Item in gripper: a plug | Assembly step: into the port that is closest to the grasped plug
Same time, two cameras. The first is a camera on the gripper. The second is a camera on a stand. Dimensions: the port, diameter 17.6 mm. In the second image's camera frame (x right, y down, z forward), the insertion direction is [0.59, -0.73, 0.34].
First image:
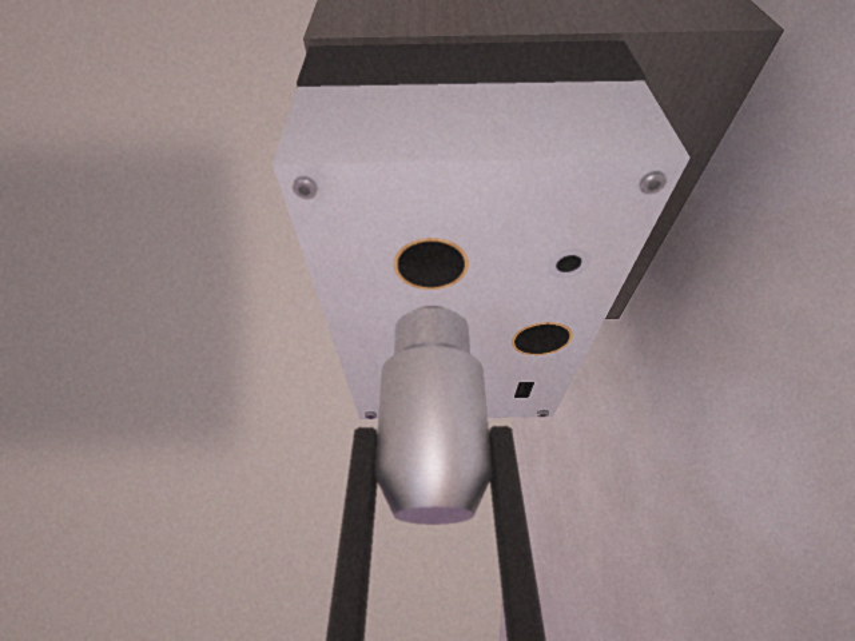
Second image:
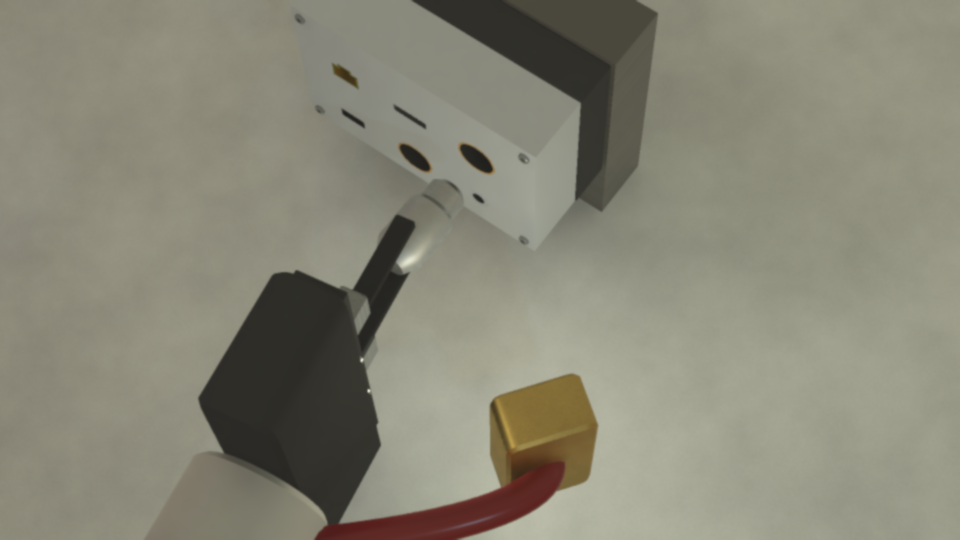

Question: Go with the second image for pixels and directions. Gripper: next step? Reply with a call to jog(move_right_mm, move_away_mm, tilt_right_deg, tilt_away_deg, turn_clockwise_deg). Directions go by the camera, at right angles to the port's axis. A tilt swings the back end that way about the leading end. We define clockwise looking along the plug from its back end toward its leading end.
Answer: jog(-0.1, 0.1, 0, 0, 0)
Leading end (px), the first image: [431, 321]
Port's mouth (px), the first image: [431, 265]
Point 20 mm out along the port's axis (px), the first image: [431, 329]
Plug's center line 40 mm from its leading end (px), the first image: [433, 499]
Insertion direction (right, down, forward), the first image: [0.00, -0.81, 0.59]
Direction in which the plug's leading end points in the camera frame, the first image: [0.00, -0.81, 0.59]
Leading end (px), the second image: [451, 188]
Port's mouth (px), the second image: [476, 158]
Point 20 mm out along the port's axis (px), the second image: [448, 192]
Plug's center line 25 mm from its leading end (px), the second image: [415, 231]
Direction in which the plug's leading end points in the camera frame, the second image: [0.59, -0.73, 0.34]
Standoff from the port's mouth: 18 mm
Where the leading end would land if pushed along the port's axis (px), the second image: [476, 158]
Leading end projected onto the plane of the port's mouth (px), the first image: [431, 265]
